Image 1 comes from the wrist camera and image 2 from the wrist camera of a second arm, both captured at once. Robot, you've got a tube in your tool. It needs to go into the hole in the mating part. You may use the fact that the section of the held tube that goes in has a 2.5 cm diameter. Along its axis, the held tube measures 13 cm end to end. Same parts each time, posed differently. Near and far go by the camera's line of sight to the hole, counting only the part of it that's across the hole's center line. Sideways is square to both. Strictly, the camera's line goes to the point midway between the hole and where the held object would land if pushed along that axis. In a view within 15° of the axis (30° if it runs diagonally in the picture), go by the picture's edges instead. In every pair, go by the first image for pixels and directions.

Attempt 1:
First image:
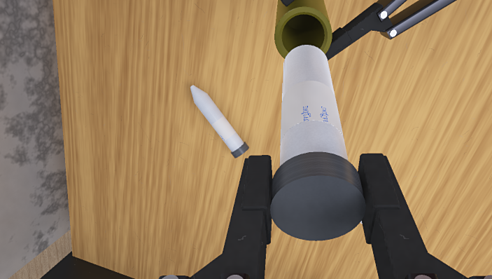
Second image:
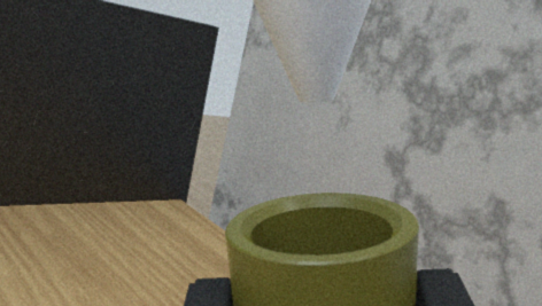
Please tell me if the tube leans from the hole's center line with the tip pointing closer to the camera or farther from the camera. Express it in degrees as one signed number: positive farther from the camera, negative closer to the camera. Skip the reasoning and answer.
0
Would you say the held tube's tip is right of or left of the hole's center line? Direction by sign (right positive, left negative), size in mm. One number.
0.0
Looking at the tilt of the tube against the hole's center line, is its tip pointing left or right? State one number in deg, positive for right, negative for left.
0
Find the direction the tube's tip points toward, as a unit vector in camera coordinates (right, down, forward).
[0.03, -0.65, 0.76]

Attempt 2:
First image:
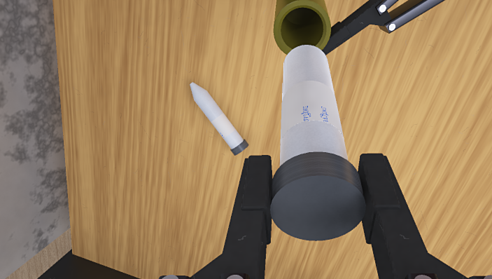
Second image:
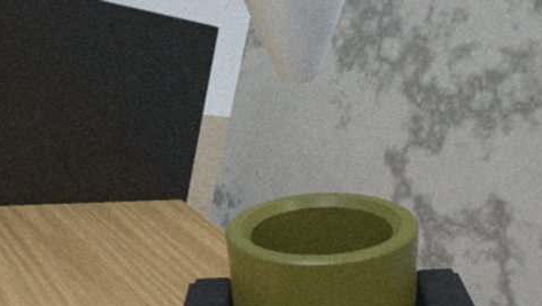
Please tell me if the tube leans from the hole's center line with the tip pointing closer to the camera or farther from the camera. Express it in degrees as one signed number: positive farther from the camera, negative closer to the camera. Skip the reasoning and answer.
0
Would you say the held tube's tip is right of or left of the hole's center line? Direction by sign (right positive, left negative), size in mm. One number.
0.3
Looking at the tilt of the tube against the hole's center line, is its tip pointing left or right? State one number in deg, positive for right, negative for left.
0
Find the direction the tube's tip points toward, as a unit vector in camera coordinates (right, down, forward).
[0.03, -0.65, 0.76]

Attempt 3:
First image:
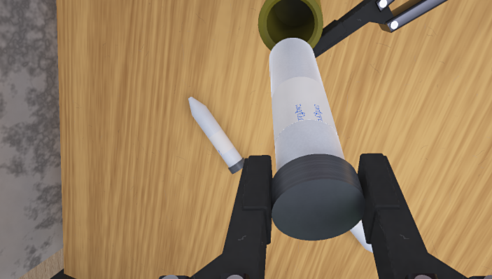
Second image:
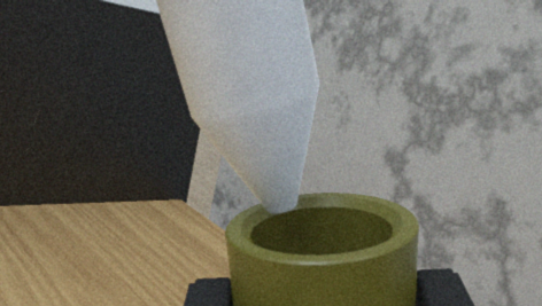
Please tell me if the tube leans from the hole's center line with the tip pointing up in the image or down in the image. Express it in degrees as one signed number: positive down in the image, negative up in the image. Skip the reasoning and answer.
-7
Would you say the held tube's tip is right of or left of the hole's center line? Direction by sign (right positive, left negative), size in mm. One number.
-0.7
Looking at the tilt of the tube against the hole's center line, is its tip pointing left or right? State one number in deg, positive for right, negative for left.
-7
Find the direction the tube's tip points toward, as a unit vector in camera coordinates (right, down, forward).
[-0.05, -0.68, 0.73]

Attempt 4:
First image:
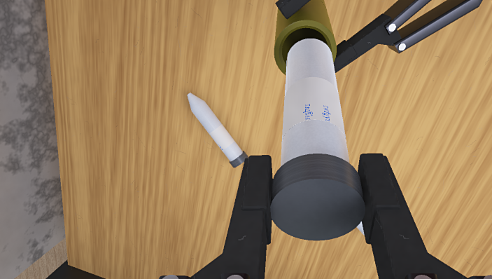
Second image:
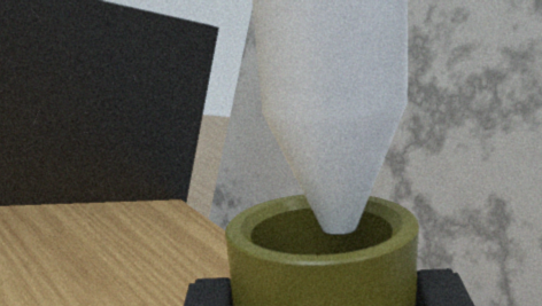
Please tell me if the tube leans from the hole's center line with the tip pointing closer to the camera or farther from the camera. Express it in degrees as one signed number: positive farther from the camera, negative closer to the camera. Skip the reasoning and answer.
-2
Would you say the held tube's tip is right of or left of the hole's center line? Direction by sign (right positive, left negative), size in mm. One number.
2.6
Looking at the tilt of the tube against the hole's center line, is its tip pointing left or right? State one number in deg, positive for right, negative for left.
1
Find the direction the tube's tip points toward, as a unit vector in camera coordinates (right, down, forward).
[0.05, -0.68, 0.74]

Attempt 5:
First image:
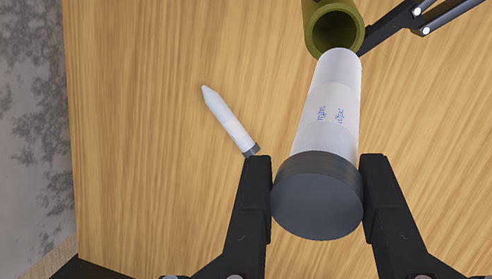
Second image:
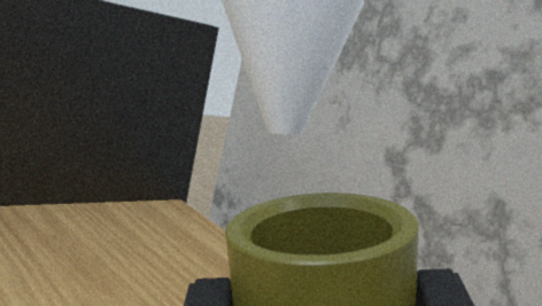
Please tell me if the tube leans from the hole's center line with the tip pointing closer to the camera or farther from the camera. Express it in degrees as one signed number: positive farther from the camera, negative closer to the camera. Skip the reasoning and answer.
4
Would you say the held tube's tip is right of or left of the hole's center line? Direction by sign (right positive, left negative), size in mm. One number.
0.6
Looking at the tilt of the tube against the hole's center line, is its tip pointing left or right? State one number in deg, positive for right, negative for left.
9
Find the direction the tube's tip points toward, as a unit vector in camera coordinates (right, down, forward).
[0.21, -0.62, 0.75]

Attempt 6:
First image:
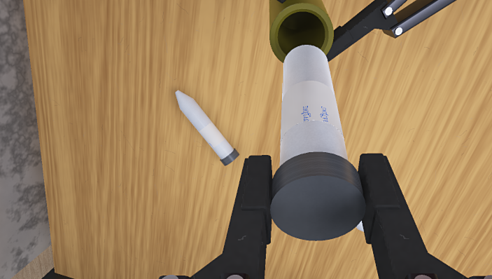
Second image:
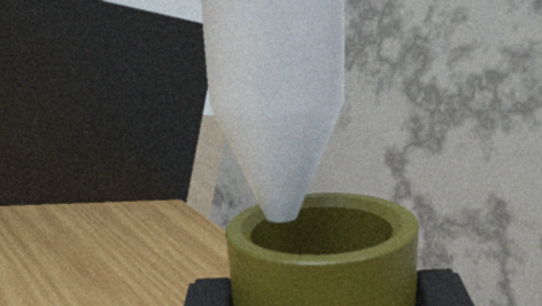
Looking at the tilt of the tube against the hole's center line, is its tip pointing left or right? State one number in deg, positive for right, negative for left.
3
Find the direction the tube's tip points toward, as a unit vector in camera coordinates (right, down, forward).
[0.03, -0.65, 0.76]
